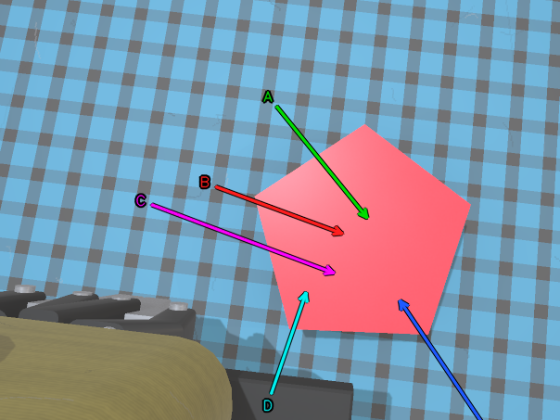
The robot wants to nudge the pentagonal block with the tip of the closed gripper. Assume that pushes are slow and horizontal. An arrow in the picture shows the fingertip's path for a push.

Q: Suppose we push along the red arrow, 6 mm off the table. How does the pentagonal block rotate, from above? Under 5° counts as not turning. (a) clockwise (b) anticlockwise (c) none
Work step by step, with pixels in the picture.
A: The push goes from (216, 187) to (341, 233).
In the picture, it goes mostly right.
The center of mass is at (359, 236).
The push's line passes through the center of mass.
Pushing right, through the center of mass, slides it with almost no turn.
Answer: c
